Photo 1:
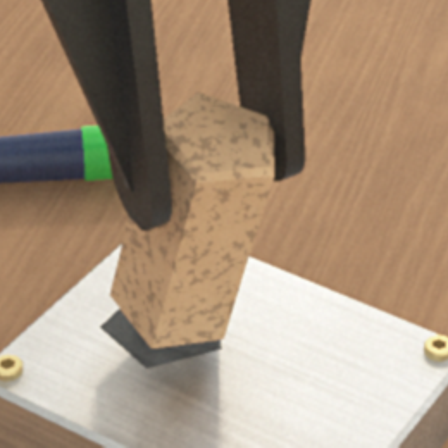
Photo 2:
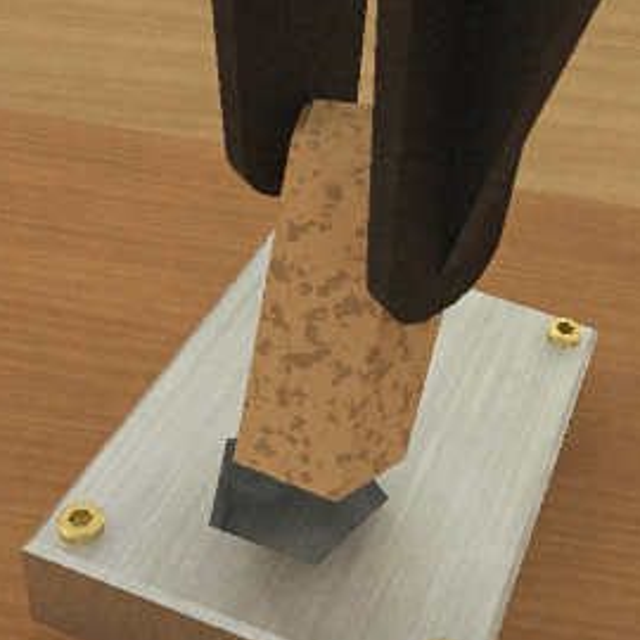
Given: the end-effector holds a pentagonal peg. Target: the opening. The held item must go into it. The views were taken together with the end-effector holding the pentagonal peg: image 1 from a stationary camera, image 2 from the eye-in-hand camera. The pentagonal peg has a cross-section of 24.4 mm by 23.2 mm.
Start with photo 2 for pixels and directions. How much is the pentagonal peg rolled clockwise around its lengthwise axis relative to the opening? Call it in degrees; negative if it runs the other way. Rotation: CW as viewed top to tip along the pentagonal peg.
2

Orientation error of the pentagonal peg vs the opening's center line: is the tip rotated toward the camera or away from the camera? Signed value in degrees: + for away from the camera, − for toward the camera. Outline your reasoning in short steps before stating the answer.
If it were straight, the pentagonal peg would be seen about 42° from end-on
It's seen about 54° from end-on
Its top leans 54 - 42 = 12° away from the camera, so its tip points toward the camera
=> -12

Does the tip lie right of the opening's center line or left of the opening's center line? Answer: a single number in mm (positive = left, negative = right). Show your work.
Tip at (314, 448), opening at (295, 488)
Gap along the axis ≈ 6.6 mm
Pushed straight in, it lands at (310, 479)
Its miss has a component of 14.6 px right
Scale that way ≈ 7.02 px/mm
Offset = 14.6 / 7.02 = 2.1 mm
=> -2.1

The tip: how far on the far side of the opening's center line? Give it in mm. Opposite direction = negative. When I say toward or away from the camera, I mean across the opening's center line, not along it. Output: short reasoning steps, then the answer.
Photo 2: tip at (314, 448), opening at (295, 488)
Photo 1: tip at (171, 307), opening at (166, 324)
Let g be the gap along the axis, d the offset away from photo 2's camera, and s the offset to the right in photo 2
s ≈ 2.1 mm
In photo 2 it looks 5.6 mm out along the axis: 0.64 g + 0.77 d - 0.01 s = 5.6
In photo 1 it looks 3.4 mm out along the axis: 0.76 g - 0.18 d - 0.63 s = 3.4
Solving: g = 6.6 mm, d = 1.8 mm
=> 1.8

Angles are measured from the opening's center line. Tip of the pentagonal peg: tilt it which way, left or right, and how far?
5° to the right

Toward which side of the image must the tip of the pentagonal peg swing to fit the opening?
Right
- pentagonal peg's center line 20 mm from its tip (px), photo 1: (191, 238)
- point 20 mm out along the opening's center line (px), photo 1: (165, 246)
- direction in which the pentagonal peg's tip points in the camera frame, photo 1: [-0.23, 0.77, 0.59]
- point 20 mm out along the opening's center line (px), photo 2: (304, 390)
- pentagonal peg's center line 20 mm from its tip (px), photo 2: (340, 326)
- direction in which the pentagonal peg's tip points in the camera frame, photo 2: [-0.22, 0.88, 0.42]
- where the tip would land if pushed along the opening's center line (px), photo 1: (172, 332)

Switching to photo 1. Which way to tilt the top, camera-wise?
Away from the camera.

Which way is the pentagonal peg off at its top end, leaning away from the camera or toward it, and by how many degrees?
Toward the camera, 8°
